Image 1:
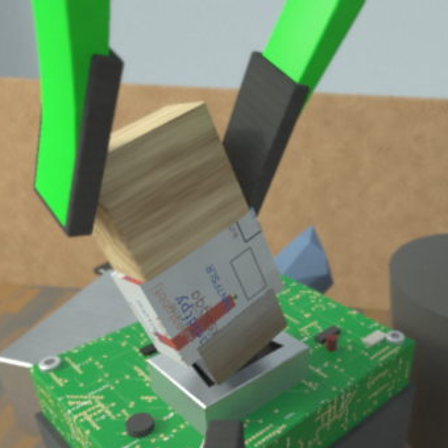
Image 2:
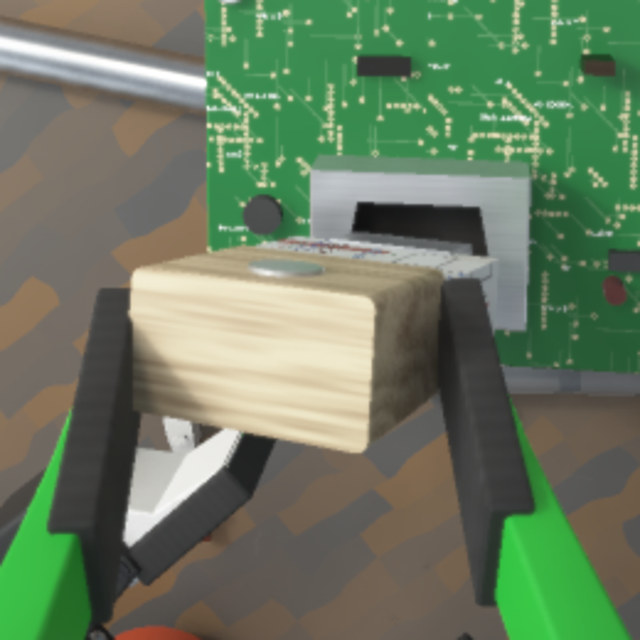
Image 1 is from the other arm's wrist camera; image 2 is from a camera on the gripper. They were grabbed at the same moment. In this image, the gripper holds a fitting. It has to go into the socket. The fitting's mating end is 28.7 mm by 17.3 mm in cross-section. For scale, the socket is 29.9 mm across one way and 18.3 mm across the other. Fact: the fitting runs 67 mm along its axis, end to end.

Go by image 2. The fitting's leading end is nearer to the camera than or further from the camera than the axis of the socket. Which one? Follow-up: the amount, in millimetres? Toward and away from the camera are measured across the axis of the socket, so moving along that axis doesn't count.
Further, 4.8 mm

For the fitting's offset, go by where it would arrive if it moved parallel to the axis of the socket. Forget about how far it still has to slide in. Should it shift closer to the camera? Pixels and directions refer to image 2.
Yes

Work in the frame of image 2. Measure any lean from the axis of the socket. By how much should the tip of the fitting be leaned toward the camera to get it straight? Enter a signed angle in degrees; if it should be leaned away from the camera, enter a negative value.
10°

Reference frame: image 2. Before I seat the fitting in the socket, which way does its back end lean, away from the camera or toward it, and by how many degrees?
Toward the camera, by 10 degrees.

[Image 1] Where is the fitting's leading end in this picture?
(237, 347)

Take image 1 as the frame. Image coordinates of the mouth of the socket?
(230, 352)

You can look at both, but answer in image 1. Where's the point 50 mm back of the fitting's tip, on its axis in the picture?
(162, 199)

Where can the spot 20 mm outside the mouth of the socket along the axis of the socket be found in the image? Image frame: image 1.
(226, 297)

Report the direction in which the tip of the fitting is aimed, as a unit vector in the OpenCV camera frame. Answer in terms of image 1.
[0.30, 0.78, 0.54]

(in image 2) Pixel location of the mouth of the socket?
(417, 251)

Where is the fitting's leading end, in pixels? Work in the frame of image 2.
(412, 284)

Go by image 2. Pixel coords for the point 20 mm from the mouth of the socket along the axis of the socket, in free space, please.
(410, 290)

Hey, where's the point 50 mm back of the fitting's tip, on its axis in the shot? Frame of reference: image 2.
(299, 332)

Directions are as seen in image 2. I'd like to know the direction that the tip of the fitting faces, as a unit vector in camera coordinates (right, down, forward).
[0.37, 0.08, 0.92]

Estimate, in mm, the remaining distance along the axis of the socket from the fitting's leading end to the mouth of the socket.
4.6 mm

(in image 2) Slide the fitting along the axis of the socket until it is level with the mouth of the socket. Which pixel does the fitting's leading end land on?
(413, 275)

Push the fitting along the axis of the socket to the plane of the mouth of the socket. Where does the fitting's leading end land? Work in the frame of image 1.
(238, 360)

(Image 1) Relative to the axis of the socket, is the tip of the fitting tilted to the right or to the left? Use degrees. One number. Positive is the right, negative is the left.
19
